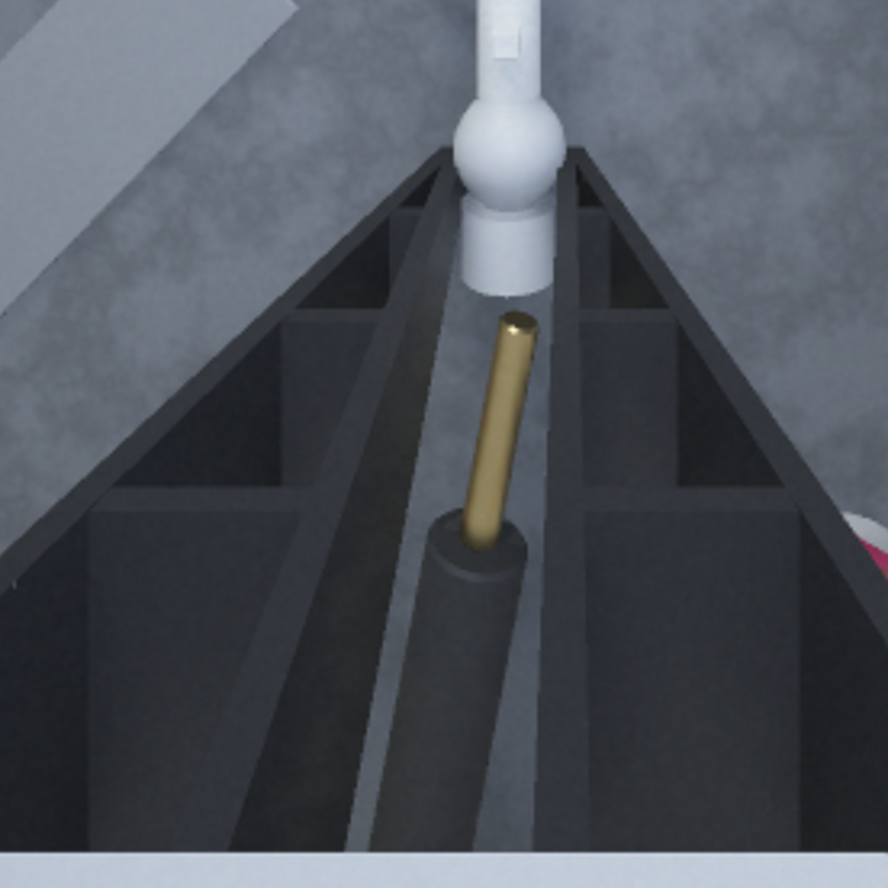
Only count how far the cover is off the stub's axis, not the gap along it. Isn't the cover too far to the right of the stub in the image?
No

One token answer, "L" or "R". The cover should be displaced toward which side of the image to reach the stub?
R

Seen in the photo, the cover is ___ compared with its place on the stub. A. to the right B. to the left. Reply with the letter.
B

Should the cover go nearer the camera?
Yes

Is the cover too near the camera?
No

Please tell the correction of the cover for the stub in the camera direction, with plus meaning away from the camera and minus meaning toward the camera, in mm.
-2.0 mm

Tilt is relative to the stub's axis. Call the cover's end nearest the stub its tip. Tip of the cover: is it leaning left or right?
Right.

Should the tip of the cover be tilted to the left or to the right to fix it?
The tip should be tilted to the left.

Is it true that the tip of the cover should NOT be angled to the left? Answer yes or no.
no
